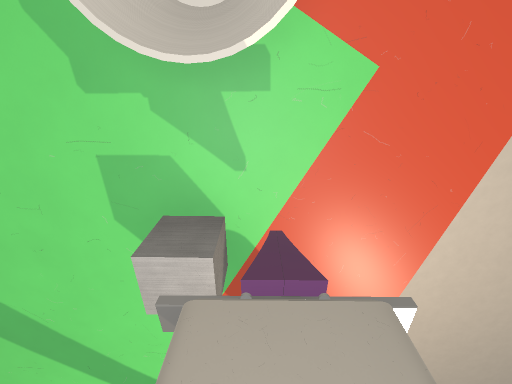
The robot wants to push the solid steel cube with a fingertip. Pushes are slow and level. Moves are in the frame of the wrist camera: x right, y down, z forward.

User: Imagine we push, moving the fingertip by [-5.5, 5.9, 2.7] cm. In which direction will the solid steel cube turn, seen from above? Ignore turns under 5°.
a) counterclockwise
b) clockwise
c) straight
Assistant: b

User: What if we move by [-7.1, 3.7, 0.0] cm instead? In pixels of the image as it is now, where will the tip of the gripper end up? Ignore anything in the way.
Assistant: [176, 288]

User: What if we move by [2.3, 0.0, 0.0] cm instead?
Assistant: [307, 236]

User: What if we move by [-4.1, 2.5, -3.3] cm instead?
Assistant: [209, 292]

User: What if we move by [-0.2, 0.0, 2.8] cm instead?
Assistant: [270, 229]
